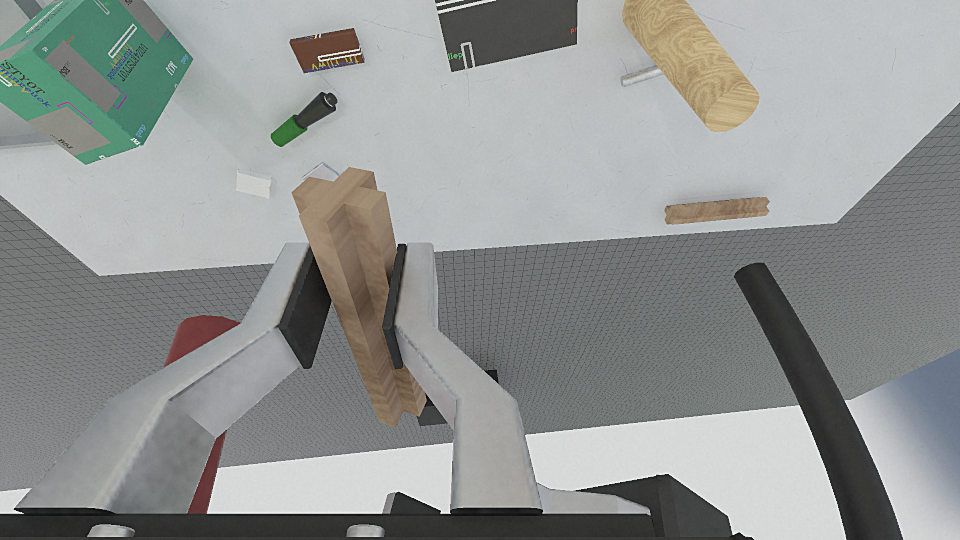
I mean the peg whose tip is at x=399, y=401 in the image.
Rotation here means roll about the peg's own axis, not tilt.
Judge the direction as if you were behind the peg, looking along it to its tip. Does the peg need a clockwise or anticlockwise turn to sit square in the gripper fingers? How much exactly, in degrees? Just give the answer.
anticlockwise, 18.6 degrees
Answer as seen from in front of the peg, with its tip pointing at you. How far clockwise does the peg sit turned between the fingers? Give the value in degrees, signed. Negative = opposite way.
-18.6
